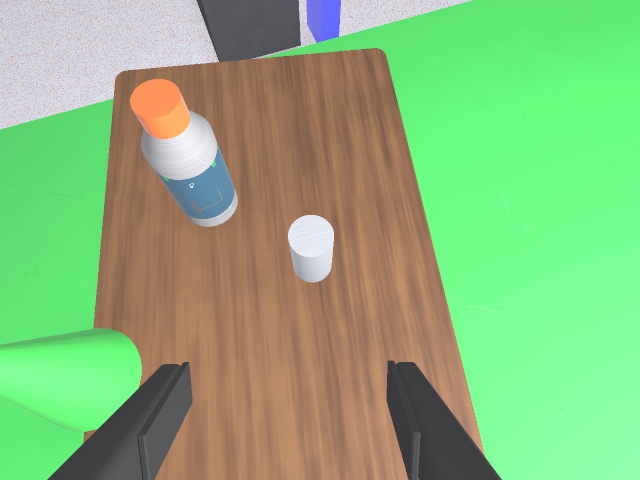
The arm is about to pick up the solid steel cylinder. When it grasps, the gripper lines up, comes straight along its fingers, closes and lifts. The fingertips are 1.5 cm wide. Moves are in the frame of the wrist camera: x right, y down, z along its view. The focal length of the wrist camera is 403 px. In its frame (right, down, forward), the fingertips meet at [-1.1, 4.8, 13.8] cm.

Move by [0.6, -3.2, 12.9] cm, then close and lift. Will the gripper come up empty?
Yes.

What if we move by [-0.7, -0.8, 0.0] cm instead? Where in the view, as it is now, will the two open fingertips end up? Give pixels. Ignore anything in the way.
[170, 359] and [366, 357]

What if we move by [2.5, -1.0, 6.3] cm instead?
[281, 317] and [415, 316]
